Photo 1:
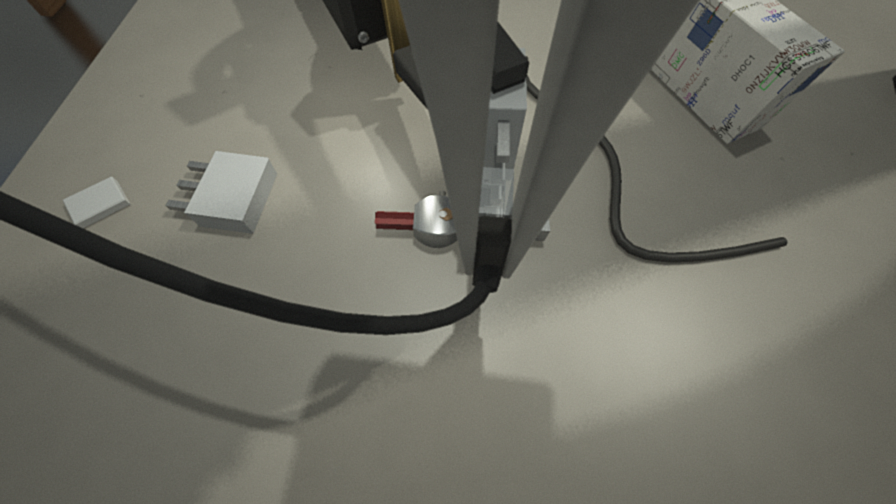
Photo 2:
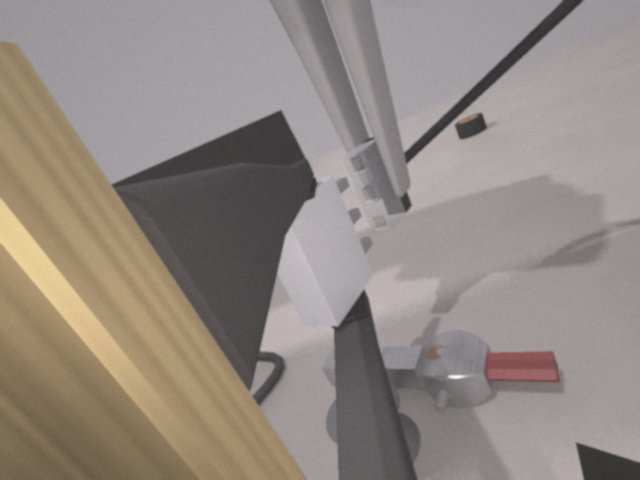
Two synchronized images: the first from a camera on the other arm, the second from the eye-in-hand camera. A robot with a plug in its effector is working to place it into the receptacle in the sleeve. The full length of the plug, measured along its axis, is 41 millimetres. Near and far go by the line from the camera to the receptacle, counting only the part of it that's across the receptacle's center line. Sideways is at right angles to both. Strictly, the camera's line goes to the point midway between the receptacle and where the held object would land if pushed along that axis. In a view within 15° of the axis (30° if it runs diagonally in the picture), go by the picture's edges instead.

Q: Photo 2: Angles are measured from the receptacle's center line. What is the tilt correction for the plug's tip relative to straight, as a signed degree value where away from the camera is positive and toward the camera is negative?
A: -2.4°
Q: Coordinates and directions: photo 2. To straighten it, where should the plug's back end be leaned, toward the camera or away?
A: It should be leaned away from the camera.
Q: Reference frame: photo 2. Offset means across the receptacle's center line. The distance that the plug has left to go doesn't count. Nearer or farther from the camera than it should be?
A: farther
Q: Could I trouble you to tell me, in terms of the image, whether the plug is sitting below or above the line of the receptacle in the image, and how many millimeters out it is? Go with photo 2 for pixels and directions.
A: Below, 1.5 mm
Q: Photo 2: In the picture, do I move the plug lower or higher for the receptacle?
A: Move it higher in the picture.
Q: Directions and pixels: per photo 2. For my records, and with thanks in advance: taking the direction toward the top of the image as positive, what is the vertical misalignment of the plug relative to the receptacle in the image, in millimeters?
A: -1.5 mm
